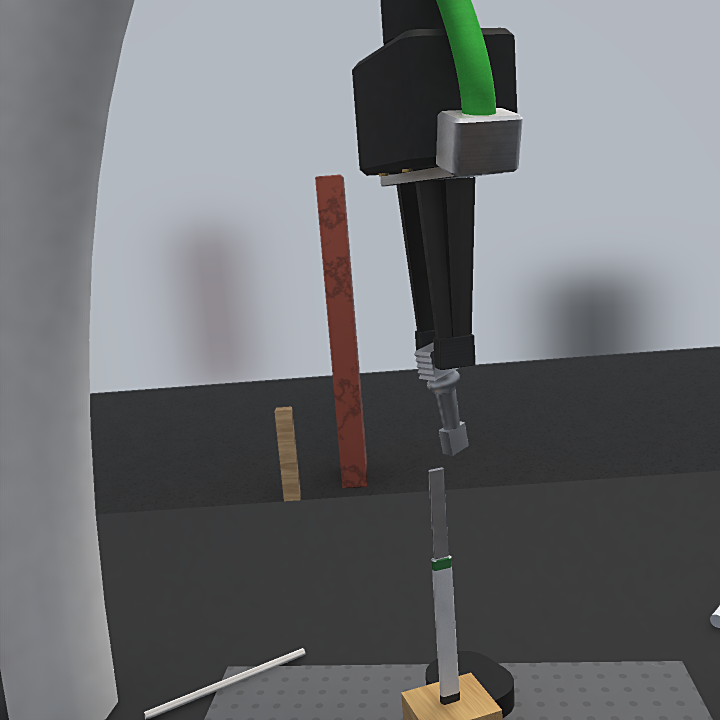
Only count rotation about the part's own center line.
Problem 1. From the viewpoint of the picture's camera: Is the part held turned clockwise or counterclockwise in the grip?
Counterclockwise
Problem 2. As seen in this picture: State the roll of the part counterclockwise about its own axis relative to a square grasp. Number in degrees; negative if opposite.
25
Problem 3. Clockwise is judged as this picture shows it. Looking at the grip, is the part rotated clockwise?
No
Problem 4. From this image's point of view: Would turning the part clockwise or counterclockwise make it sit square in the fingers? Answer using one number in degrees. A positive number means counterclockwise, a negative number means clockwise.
-25
